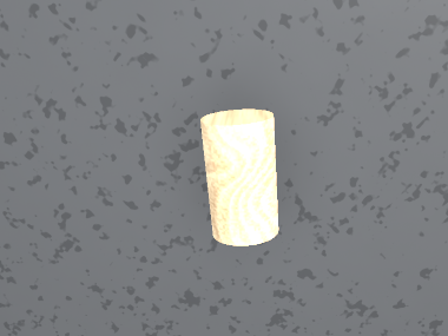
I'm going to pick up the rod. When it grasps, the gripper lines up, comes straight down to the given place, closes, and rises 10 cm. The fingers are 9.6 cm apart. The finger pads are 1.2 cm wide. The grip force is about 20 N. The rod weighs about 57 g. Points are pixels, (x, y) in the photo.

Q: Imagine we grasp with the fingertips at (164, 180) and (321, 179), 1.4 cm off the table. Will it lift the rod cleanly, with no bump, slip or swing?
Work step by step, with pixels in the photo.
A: Way in: clear.
The fingers overlap it by 2.8 cm from their tips.
Width at the pads: 4.1 cm
Once gripped, the pads press on it head-on.
Weight: about 57 g
Center of mass: (241, 177), 0.4 cm horizontally from the middle of where it's gripped
The pads can hold that.
Answer: Yes
